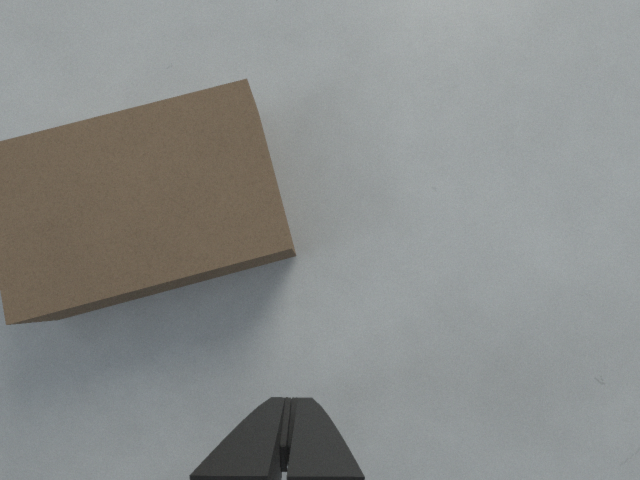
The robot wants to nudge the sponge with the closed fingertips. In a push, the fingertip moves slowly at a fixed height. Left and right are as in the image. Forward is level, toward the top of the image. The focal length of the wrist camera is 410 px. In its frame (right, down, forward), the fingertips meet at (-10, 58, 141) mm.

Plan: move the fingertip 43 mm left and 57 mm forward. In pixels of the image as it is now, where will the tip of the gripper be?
(174, 244)

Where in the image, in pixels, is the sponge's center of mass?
(147, 205)

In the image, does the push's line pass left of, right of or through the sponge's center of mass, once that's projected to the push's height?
Through it

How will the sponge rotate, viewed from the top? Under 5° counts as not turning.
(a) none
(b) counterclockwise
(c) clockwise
a

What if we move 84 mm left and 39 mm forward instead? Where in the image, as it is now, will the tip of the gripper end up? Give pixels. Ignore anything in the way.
(59, 295)
